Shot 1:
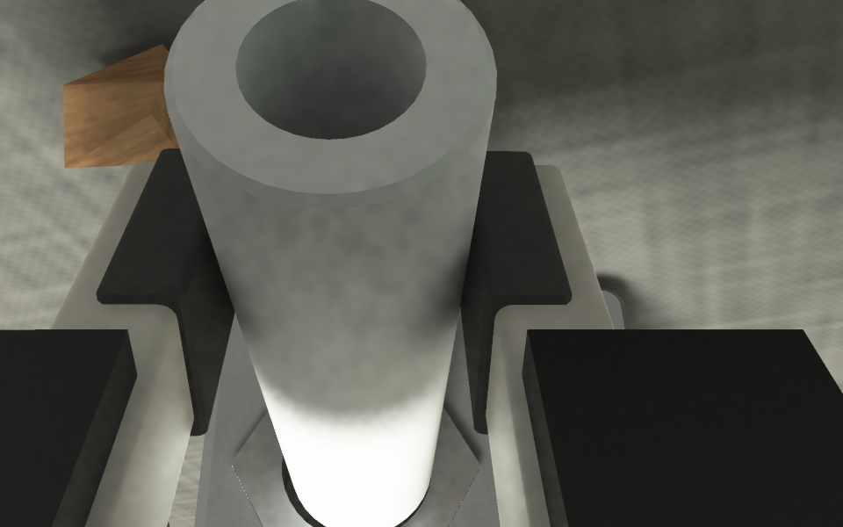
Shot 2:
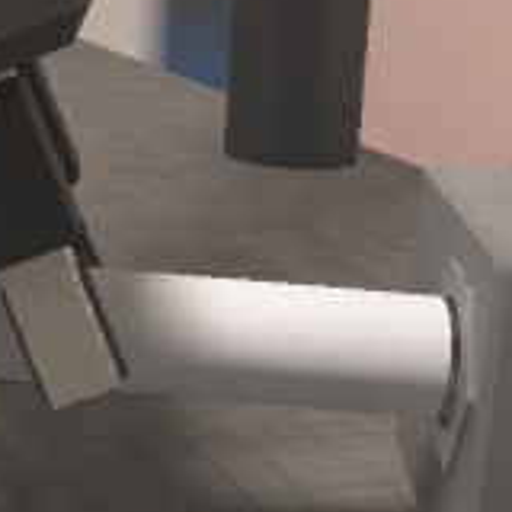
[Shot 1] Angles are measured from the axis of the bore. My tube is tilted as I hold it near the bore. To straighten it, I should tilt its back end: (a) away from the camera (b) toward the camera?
a

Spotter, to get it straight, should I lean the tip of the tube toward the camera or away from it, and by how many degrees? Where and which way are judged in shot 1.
Toward the camera, 2°

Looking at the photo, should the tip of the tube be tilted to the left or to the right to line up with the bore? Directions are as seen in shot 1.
To the left.

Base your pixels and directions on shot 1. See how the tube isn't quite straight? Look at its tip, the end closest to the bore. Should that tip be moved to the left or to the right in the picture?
Left

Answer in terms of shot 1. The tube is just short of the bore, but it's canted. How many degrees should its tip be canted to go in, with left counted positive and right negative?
+3°

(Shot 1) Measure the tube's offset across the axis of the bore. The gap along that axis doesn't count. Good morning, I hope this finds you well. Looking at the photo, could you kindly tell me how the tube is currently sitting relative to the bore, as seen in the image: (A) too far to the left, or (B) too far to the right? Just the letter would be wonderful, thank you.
B

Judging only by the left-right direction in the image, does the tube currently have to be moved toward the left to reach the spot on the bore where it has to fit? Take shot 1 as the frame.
Yes
